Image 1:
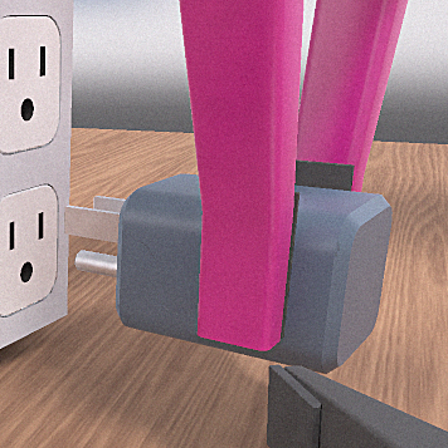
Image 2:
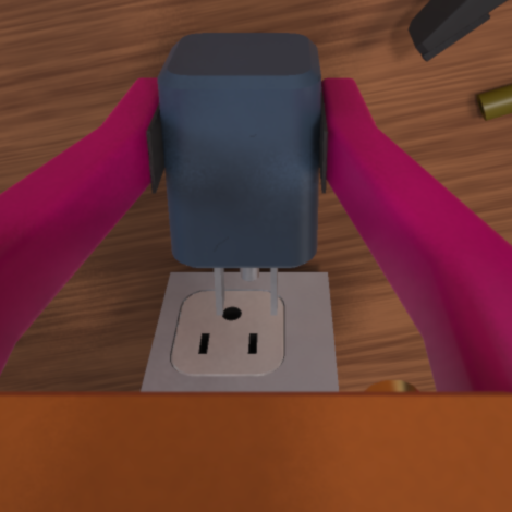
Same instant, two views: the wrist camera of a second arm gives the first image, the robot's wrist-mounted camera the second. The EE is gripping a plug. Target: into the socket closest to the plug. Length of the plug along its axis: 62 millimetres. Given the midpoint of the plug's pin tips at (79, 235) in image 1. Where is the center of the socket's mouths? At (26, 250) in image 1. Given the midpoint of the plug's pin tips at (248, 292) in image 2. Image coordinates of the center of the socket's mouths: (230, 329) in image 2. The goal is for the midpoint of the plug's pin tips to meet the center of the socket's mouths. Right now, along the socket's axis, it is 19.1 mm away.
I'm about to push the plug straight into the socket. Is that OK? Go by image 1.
Not yet. Move the plug 5.8 mm toward the bottom of the picture and 8.0 mm to the far side. Then guide it straight in.
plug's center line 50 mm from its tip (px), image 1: (299, 272)
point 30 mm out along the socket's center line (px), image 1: (132, 270)
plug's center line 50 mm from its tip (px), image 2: (243, 106)
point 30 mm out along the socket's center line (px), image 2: (226, 235)
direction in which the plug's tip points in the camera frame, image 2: [0.00, 0.92, 0.39]
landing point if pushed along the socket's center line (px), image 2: (250, 351)
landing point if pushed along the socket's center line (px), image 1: (13, 224)

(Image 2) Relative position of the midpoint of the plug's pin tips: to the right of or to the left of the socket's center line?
right

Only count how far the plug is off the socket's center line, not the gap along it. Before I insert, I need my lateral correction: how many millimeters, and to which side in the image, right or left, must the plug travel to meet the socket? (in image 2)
5.1 mm, left
